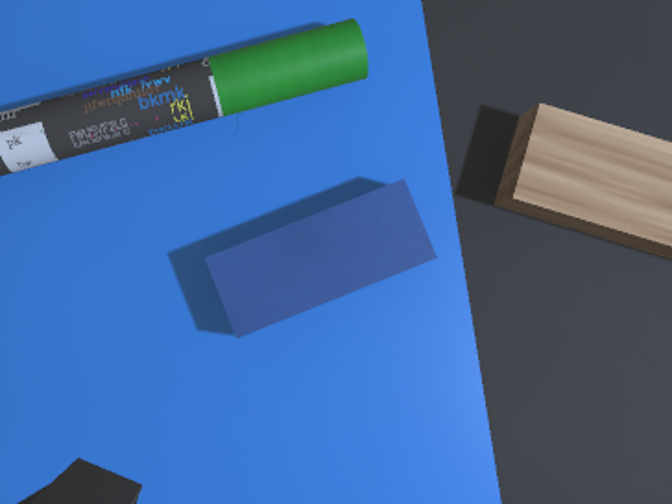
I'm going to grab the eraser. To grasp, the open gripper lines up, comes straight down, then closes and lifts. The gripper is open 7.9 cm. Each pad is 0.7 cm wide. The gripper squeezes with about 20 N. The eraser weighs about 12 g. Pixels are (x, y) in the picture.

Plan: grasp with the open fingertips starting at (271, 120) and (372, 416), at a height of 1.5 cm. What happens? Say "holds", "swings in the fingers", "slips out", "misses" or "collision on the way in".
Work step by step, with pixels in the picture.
Way in: clear.
Between the pads: nothing. They close 0.3 cm short of it.
Answer: misses
